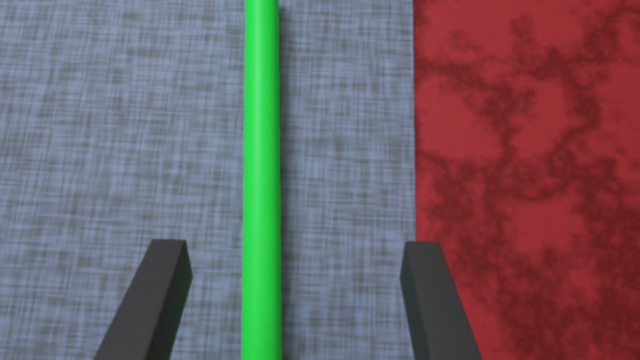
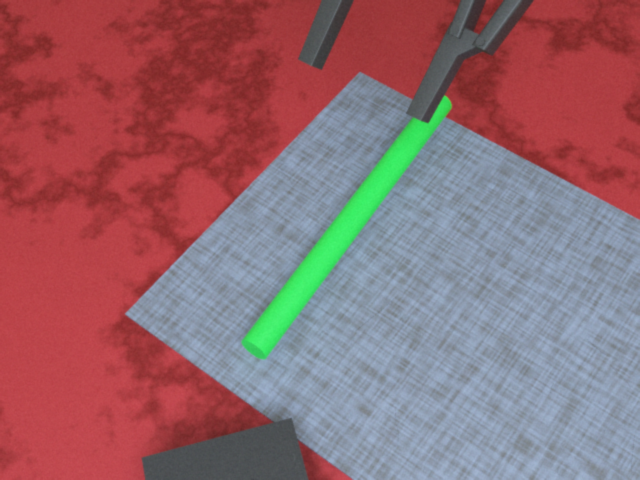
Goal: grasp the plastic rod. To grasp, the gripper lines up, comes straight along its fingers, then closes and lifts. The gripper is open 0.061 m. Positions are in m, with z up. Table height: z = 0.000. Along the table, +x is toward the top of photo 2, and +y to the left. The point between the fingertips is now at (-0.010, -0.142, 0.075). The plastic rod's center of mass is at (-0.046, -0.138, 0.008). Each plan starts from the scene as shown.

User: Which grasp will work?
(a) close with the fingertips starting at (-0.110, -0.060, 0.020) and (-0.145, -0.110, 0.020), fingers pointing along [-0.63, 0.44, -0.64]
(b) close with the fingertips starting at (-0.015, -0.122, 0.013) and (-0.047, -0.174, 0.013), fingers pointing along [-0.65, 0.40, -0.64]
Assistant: (b)

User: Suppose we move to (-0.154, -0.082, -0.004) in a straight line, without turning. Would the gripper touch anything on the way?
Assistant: Yes.

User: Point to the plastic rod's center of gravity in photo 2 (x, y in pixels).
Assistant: (355, 215)

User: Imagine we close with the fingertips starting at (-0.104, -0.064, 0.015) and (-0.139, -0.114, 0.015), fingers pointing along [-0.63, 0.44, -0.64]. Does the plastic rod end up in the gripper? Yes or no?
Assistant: Yes

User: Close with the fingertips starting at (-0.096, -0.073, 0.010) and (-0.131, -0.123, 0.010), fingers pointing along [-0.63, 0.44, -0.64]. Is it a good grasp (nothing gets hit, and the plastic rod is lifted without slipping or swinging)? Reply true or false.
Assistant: true

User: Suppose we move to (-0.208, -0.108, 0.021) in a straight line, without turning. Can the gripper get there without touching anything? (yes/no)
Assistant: no

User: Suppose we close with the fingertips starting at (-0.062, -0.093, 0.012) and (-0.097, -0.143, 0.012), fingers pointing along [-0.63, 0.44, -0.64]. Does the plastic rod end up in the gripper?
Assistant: Yes.

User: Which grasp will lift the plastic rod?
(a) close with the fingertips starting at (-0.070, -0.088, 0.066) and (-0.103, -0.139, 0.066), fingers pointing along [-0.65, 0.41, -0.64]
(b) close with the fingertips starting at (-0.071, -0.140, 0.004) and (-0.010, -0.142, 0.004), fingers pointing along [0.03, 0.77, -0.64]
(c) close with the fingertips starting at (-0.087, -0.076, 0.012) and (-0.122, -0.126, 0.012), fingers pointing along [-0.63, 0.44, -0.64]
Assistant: (c)

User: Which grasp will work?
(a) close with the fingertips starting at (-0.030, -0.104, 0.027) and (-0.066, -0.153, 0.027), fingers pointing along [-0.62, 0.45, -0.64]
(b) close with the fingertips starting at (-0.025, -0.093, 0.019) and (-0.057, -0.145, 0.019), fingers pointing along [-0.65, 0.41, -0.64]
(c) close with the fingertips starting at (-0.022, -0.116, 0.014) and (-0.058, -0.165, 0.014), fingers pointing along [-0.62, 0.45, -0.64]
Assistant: (c)
